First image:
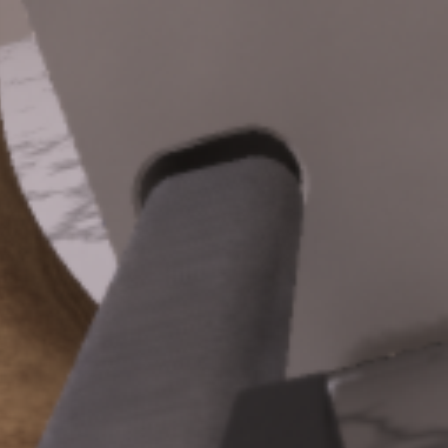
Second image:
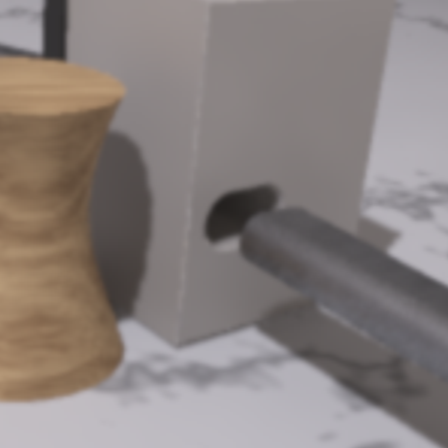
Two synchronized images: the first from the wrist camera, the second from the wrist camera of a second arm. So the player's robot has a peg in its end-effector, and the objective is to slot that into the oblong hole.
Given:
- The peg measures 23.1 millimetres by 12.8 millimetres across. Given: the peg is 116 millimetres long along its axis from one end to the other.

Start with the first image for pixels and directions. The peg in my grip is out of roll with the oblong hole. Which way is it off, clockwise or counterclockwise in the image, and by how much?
Clockwise, by 2°.

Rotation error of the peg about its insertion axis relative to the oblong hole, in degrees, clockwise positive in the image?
+2

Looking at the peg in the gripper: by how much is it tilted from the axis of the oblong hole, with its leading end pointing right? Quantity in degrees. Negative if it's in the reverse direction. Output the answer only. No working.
-1

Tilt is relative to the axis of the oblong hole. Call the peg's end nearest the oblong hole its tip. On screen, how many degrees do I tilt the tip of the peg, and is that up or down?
2°, down

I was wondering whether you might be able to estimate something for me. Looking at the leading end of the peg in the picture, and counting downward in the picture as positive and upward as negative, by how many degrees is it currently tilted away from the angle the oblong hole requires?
-2°
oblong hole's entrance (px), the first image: (220, 191)
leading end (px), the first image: (223, 210)
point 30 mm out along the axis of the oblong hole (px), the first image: (198, 243)
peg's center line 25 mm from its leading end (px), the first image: (209, 264)
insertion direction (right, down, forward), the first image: [-0.02, -0.45, 0.89]
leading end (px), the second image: (274, 233)
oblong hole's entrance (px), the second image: (245, 217)
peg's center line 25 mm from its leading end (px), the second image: (348, 275)
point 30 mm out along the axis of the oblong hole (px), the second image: (330, 262)
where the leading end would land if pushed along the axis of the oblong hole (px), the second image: (248, 220)
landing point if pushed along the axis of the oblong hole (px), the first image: (229, 194)

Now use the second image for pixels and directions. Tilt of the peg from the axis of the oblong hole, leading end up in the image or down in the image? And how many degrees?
2° up

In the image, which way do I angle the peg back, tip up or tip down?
Tip down
